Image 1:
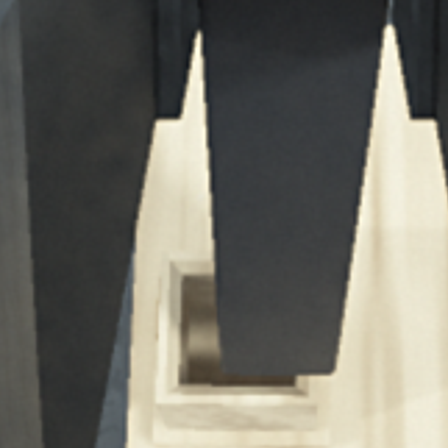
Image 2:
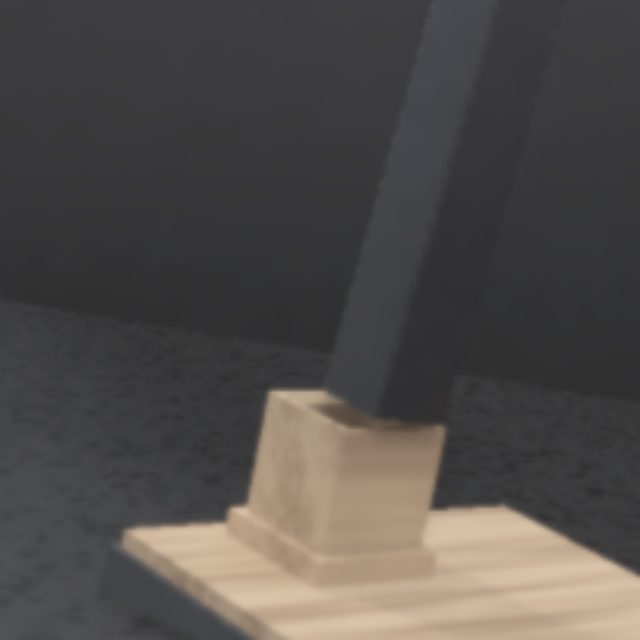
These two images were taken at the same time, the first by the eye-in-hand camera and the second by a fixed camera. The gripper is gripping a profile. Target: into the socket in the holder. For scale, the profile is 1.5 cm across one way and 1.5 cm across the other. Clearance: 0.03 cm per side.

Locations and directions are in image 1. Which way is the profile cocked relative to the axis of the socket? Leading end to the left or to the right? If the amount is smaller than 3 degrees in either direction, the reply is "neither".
neither

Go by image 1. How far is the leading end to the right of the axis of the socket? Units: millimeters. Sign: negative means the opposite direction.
5.4

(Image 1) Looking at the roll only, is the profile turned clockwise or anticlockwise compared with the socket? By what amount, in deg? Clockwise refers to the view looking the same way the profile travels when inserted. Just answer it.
0 degrees
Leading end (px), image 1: [279, 321]
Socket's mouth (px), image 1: [238, 327]
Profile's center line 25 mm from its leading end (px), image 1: [281, 253]
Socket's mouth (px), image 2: [357, 409]
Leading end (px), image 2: [381, 407]
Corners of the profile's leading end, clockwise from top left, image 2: [319, 388], [387, 396], [443, 426], [375, 419]
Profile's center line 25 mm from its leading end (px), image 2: [423, 261]
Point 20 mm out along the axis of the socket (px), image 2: [380, 293]
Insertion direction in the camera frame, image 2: [-0.19, 0.97, 0.15]
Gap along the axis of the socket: 2.1 mm
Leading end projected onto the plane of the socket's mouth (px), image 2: [379, 420]
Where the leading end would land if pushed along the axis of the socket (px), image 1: [279, 325]
